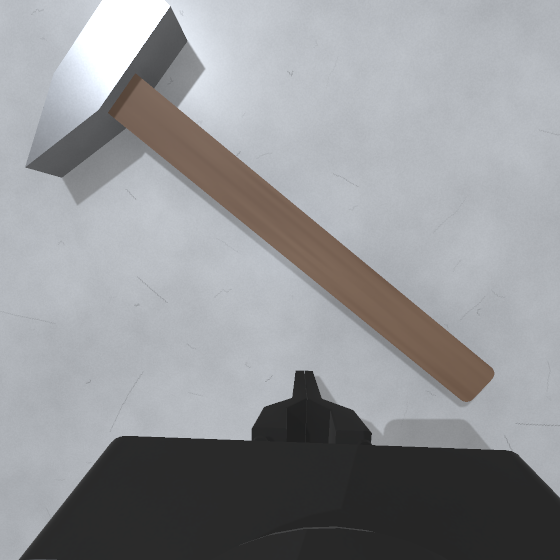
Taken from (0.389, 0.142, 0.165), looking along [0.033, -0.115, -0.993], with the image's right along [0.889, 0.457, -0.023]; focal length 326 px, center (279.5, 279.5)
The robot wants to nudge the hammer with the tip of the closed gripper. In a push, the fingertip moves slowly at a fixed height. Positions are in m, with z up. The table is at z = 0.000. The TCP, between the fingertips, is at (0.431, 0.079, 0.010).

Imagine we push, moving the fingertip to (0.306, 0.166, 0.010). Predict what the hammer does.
It slides, and turns counterclockwise by about 30° (seen from above).

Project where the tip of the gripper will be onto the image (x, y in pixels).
(150, 111)

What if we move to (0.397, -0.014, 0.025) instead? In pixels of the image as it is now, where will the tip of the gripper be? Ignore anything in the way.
(152, 537)
